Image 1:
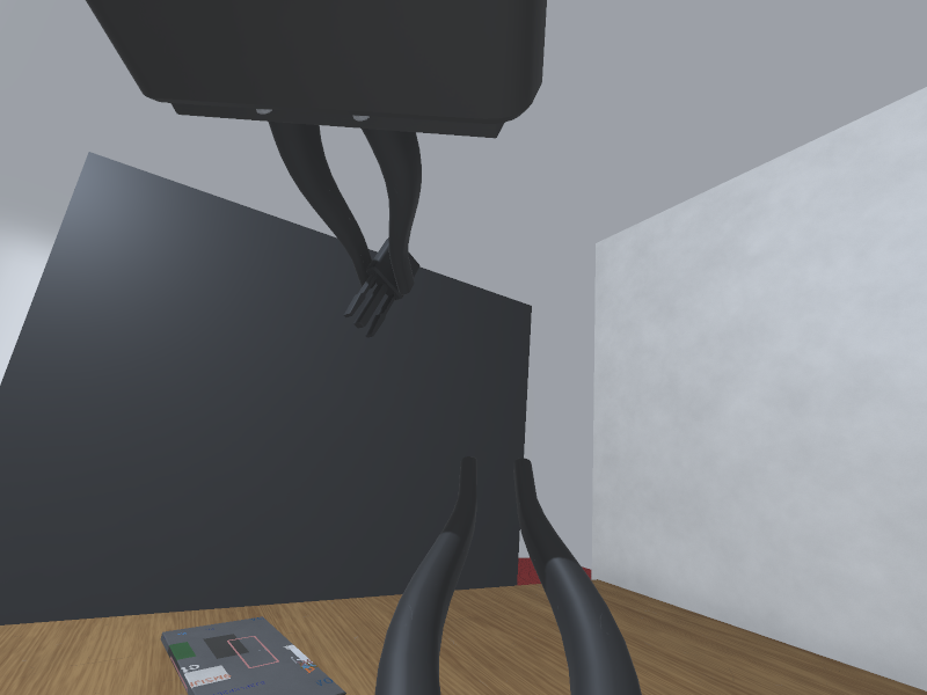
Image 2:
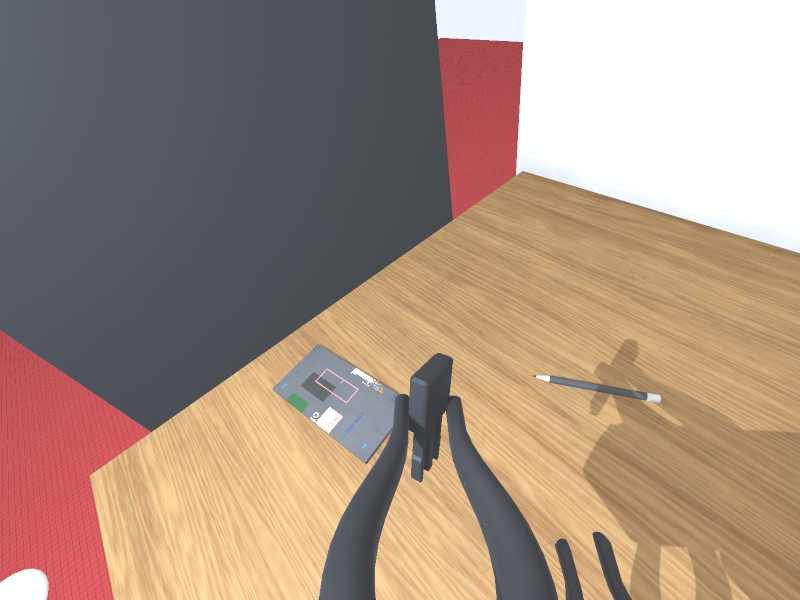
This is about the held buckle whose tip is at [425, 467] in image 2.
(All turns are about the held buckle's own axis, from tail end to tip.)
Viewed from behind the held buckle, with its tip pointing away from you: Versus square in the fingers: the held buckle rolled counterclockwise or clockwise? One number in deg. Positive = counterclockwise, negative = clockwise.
-31

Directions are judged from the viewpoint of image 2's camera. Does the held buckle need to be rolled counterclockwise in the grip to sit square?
Yes
